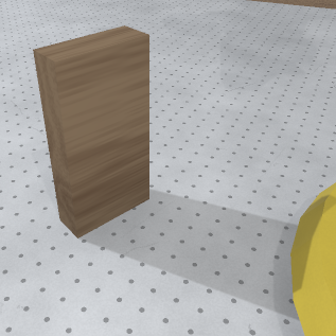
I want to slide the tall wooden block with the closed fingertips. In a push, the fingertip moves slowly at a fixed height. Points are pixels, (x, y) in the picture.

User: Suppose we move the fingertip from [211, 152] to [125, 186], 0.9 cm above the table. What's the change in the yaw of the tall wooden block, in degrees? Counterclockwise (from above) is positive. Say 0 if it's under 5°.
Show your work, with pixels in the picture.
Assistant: In the picture, it goes mostly left.
The center of mass is at [100, 136]. Projected to the push's height, it's at [104, 194].
The push's line passes through the center of mass.
Pushing left, through the center of mass, slides it with almost no turn.
Answer: 0
